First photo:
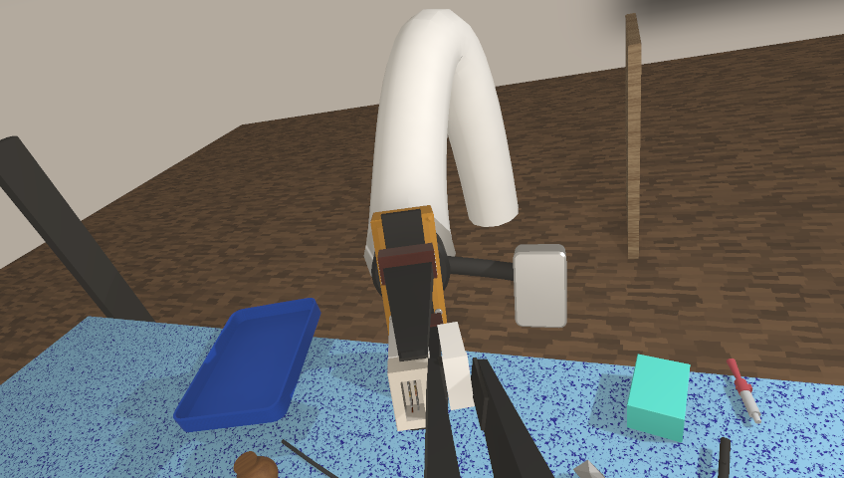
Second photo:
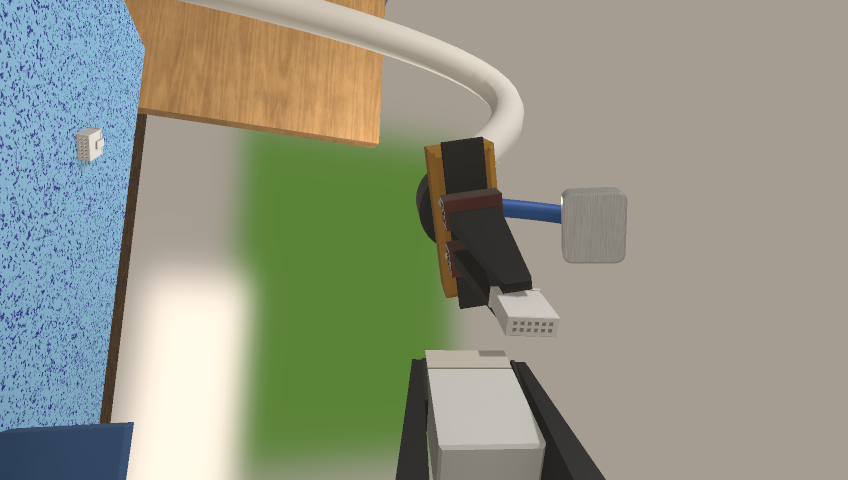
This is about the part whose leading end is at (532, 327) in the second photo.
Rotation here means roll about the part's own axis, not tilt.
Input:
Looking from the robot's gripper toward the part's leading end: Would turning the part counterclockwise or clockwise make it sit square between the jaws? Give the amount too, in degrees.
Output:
Clockwise, 12°
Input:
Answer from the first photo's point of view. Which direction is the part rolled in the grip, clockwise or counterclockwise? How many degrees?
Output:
Counterclockwise, 12°
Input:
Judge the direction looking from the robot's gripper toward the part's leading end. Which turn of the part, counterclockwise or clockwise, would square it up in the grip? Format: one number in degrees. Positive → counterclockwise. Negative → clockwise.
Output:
-12
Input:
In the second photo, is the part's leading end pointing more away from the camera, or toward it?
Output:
Toward
